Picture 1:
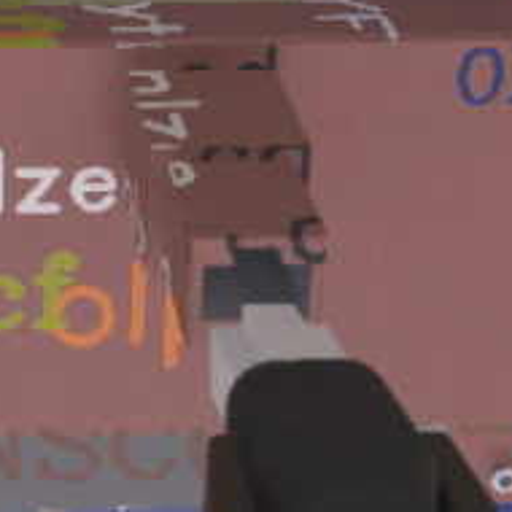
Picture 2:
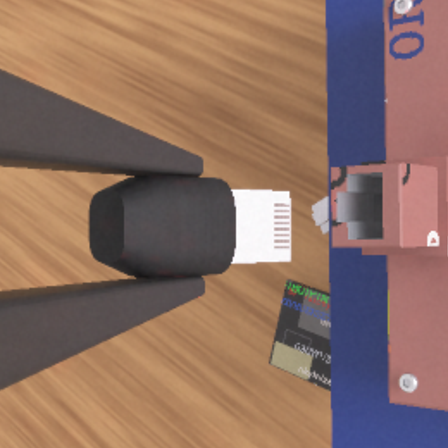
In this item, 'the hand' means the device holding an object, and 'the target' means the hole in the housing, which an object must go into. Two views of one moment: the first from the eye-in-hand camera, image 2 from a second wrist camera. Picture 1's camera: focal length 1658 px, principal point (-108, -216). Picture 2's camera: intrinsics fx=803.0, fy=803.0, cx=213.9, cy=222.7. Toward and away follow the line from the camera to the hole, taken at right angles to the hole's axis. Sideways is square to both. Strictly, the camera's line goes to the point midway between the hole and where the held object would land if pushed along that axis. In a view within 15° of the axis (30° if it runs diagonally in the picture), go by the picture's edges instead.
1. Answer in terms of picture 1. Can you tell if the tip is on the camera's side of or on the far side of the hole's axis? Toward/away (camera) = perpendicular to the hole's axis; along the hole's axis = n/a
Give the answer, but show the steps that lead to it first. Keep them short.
Picture 1: tip at (267, 356), hole at (256, 292)
Picture 2: tip at (277, 226), hole at (364, 206)
Let g be the gap along the axis, d the offset away from picture 1's camera, and s the offset to the right in picture 1
s ≈ -1.2 mm
In picture 1 it looks 6.0 mm out along the axis: 0.59 g + 0.8 d = 6.0
In picture 2 it looks 14.5 mm out along the axis: 0.47 g - 0.82 d + 0.33 s = 14.5
Solving: g = 19.6 mm, d = -6.9 mm
=> camera's side
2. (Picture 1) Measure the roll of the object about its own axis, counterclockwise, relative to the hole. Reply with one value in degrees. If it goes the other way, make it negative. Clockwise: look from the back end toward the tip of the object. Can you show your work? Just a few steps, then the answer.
Across its tip, its midline runs from (209, 357) to (324, 355)
Matched to the hole, that would run from (209, 357) to (324, 355)
So it's rolled about 0°
=> 0
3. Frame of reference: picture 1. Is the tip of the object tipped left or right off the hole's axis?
left
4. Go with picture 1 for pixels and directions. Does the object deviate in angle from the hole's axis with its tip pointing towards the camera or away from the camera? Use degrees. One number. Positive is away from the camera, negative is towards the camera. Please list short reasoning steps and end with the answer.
Tip at (267, 356)
20 mm back along its center line: (321, 456)
If it were straight, that would be at (317, 498)
The difference has a component of 35.3 px towards the camera
At about 9.31 px/mm, that's 35.3 / 9.31 = 3.8 mm
Its back end leans asin(3.8 / 20) = 11° that way, so its tip points away from the camera
=> 11
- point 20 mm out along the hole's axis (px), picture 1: (299, 410)
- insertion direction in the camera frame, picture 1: [-0.01, -0.30, 0.95]
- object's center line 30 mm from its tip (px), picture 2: (129, 226)
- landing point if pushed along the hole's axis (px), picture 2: (335, 225)
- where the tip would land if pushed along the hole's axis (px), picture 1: (227, 245)
